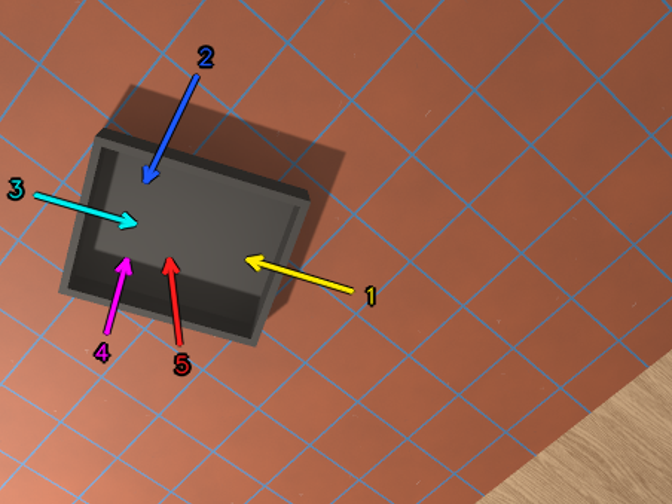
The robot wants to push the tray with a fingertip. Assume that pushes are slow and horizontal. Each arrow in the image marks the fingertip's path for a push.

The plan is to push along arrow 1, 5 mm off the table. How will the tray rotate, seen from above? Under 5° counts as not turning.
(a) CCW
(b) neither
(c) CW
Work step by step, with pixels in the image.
The push goes from [351, 291] to [248, 259].
In the image, it goes mostly left.
The center of mass is at [183, 238].
The push's line passes through the center of mass.
Pushing left, through the center of mass, slides it with almost no turn.
Answer: b
